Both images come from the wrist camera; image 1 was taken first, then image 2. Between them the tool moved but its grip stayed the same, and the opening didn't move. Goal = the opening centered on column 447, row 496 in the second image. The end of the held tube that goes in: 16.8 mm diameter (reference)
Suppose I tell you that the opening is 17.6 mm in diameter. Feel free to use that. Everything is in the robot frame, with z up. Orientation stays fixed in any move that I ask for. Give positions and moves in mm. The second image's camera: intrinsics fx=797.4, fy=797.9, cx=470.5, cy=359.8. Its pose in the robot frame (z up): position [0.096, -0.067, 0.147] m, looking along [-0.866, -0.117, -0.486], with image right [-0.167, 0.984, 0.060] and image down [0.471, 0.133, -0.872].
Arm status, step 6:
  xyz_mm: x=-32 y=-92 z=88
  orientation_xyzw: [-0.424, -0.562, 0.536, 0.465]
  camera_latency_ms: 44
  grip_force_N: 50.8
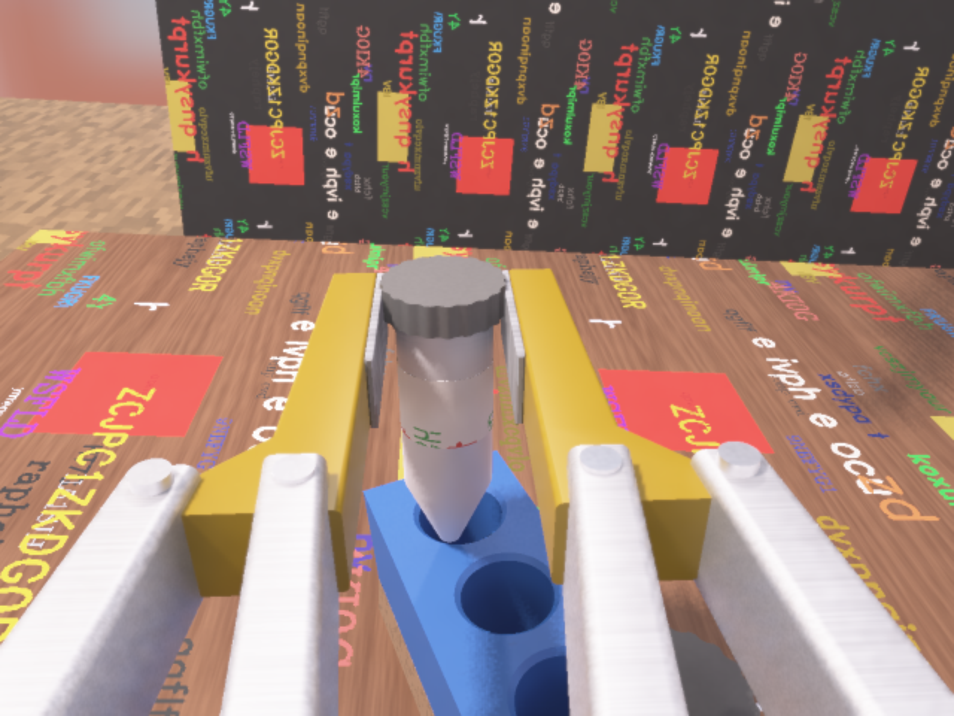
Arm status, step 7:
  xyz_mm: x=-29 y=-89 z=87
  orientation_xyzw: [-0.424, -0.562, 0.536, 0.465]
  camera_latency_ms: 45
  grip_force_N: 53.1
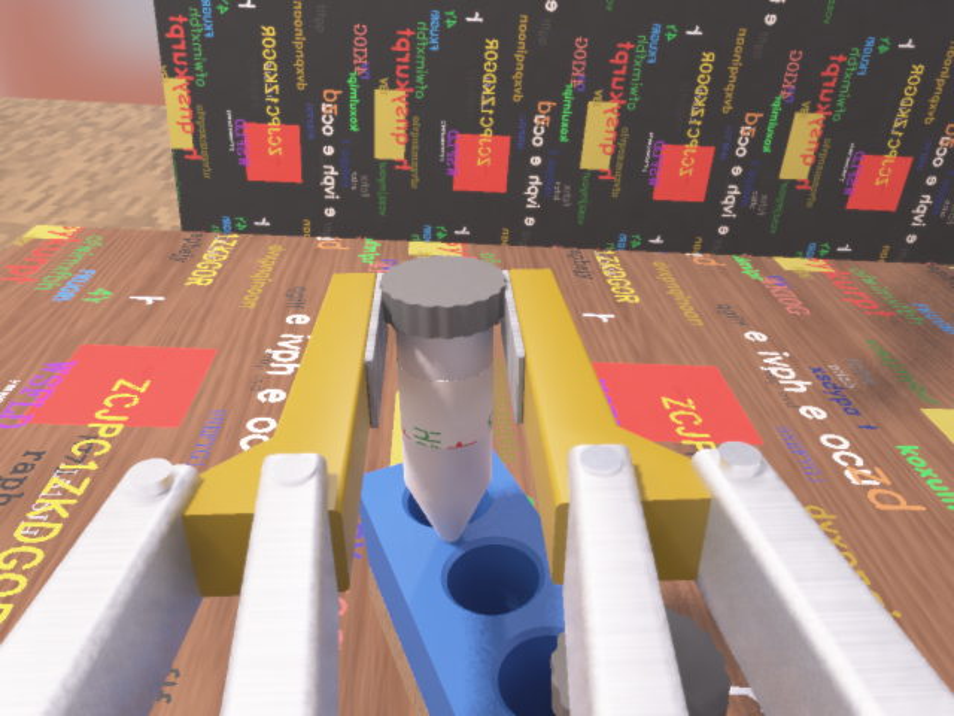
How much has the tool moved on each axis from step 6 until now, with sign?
x=3 y=3 z=-1
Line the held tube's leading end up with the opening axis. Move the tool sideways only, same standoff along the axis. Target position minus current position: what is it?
x=-12 y=-3 z=1
